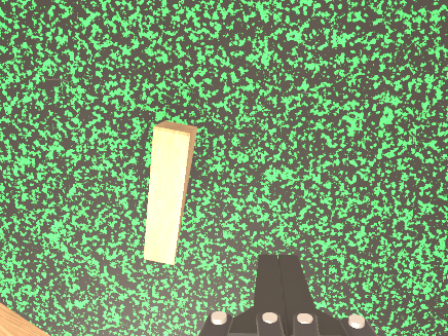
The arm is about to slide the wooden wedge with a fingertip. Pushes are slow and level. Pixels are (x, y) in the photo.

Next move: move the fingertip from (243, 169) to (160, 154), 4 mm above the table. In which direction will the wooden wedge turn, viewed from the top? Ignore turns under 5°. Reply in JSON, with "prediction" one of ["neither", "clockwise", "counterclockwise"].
{"prediction": "counterclockwise"}
